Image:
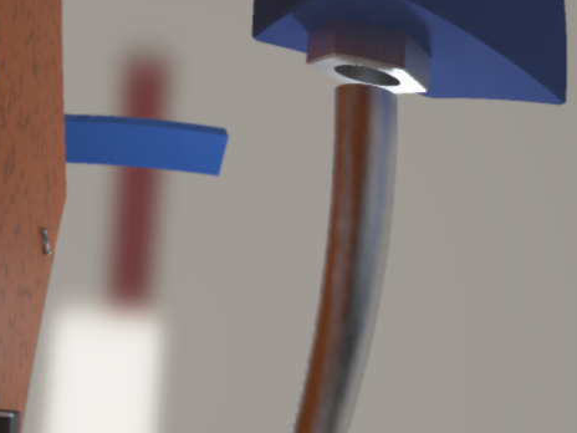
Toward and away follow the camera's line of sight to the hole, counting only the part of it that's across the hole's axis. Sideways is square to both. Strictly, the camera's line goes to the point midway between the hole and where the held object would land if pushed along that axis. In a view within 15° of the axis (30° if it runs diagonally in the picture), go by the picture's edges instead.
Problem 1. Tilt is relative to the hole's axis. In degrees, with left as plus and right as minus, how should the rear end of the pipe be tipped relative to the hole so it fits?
+6°
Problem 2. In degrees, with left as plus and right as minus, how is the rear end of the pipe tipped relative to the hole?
-6°
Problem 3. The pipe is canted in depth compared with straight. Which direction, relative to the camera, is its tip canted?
Away from the camera
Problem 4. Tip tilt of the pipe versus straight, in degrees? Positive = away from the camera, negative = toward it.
+7°
